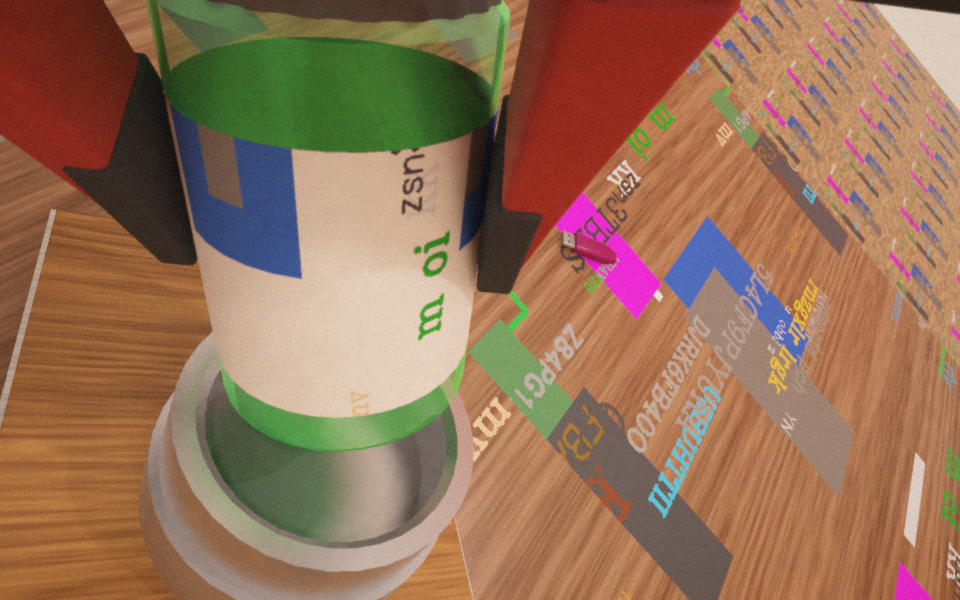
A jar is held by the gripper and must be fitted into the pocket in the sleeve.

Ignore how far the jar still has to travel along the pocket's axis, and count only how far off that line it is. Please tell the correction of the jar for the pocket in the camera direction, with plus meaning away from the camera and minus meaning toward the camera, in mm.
-5.8 mm
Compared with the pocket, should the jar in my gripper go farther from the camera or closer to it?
It should go closer to the camera.
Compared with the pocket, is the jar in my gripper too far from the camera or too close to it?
It's too far from the camera.
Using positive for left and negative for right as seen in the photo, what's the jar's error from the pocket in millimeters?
+3.8 mm
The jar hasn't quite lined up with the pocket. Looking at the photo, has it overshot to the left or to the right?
It has overshot to the left.
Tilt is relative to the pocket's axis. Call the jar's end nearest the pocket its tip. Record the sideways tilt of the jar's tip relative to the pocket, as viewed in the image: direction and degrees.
Right, 21°
